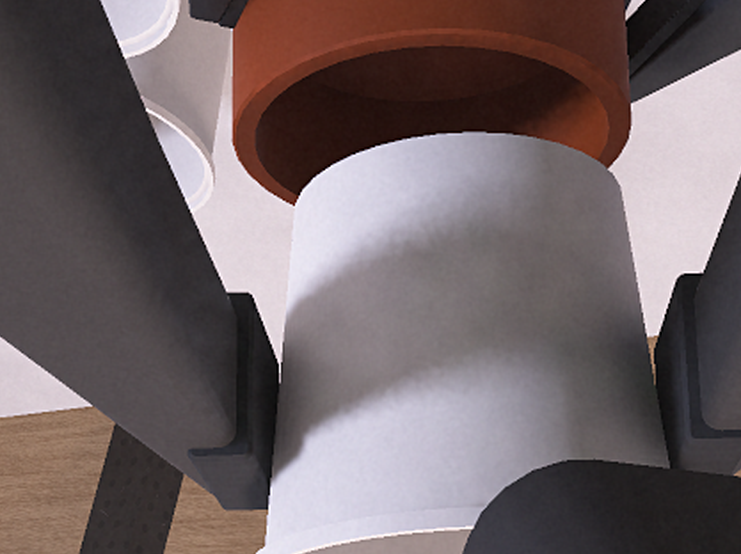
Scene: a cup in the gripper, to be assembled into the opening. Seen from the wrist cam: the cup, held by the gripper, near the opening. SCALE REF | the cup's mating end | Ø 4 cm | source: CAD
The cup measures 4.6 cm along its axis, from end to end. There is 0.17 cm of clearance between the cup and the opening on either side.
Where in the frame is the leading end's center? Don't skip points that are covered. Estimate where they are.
[457, 214]
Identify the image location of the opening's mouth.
[431, 144]
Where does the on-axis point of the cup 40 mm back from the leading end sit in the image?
[470, 531]
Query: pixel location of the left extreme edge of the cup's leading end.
[295, 222]
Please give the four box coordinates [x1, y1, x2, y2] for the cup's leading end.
[294, 132, 621, 280]
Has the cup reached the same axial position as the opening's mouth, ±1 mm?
no
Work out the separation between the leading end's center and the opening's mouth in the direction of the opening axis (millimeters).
9 mm
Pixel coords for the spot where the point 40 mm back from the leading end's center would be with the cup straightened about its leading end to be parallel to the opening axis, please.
[468, 531]
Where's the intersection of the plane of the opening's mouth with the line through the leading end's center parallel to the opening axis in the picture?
[455, 145]
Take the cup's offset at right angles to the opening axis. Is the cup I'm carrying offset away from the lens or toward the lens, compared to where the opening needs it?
It's offset away from the lens.
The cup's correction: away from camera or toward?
Toward the camera.
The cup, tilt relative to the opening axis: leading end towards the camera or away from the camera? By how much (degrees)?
0 deg
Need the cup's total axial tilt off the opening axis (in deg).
0 deg
